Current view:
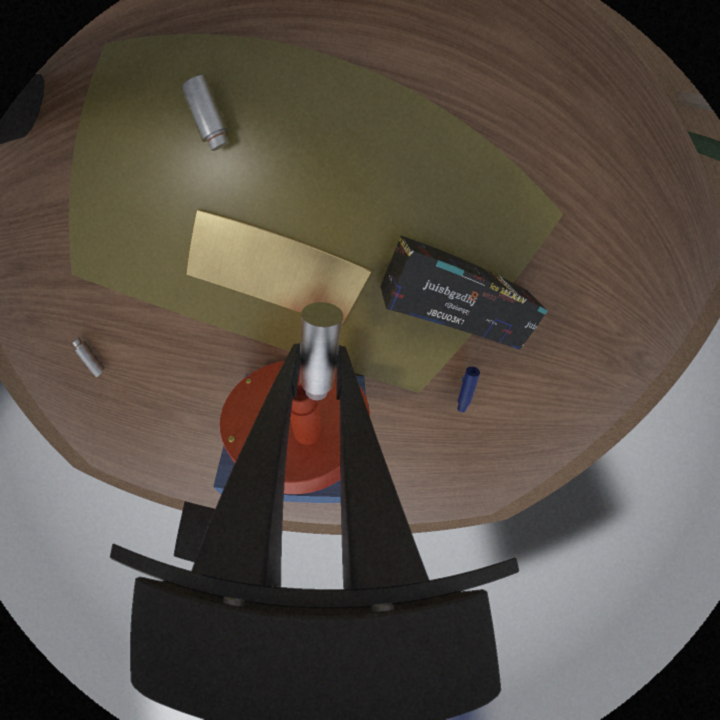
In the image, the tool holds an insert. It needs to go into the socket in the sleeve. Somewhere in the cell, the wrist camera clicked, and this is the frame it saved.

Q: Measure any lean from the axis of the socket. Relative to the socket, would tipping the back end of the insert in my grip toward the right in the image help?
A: No

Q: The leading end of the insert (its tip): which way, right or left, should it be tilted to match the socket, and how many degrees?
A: Right, 5°

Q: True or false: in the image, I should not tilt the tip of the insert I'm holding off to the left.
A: True

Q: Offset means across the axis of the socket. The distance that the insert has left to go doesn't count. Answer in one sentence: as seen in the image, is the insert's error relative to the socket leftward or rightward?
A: Its error is rightward.

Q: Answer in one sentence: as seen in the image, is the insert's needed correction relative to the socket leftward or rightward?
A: Its needed correction is leftward.

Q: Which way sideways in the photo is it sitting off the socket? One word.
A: right

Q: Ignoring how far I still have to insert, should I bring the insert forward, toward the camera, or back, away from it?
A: I should bring it back.

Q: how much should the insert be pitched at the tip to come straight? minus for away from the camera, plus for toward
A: +5°

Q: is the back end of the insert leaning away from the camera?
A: no

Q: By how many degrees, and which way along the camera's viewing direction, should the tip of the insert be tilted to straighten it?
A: 5° toward the camera
